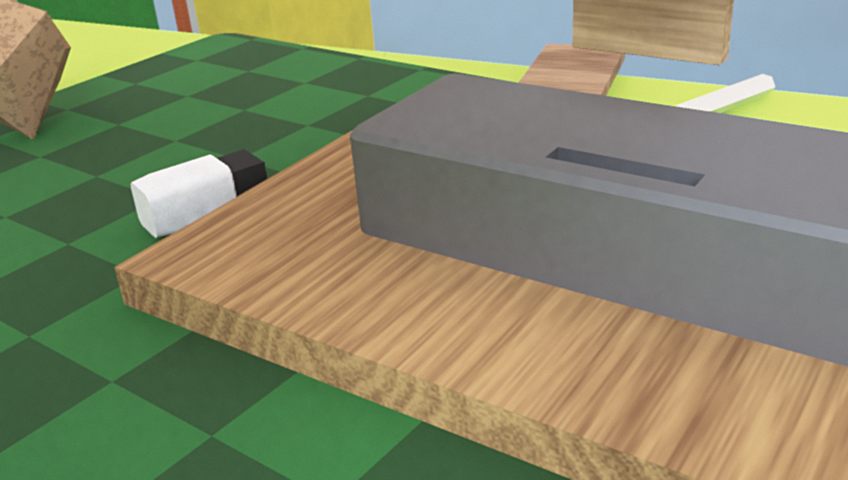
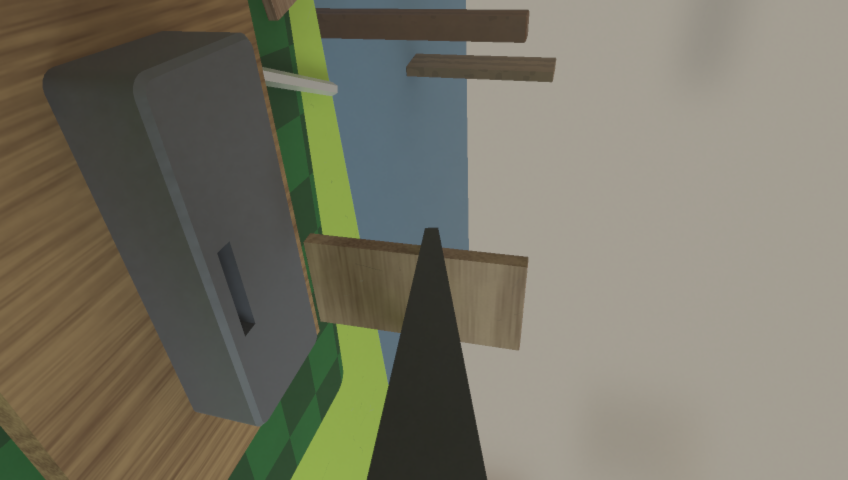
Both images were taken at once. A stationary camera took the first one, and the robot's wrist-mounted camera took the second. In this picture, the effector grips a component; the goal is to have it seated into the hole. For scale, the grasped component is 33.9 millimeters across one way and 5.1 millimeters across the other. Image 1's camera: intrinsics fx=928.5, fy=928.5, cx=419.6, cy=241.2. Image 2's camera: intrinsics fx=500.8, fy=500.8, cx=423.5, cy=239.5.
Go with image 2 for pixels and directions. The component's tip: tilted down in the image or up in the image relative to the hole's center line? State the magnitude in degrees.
1.2° down

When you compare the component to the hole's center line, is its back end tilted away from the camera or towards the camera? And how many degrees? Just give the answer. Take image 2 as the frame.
1.4° away

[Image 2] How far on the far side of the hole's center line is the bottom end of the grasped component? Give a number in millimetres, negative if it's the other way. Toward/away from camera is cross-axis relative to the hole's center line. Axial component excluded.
8.3

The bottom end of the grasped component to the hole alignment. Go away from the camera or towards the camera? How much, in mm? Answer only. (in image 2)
8.3 mm towards

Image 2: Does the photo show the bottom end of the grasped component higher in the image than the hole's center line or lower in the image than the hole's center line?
Higher

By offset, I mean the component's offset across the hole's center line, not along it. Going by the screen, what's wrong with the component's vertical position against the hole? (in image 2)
It's high
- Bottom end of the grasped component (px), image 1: (647, 53)
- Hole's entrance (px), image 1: (622, 165)
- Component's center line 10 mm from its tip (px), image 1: (650, 7)
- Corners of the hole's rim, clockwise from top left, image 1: (544, 157), (558, 146), (705, 174), (694, 186)
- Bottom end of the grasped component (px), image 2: (315, 279)
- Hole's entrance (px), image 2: (237, 291)
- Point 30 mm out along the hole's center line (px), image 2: (321, 304)
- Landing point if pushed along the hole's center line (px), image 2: (256, 270)
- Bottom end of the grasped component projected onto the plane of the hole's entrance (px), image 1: (643, 147)

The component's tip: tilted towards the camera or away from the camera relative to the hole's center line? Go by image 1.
Towards

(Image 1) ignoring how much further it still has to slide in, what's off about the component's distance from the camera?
it's too far

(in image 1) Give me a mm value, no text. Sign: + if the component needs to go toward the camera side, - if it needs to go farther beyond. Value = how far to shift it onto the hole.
10.5
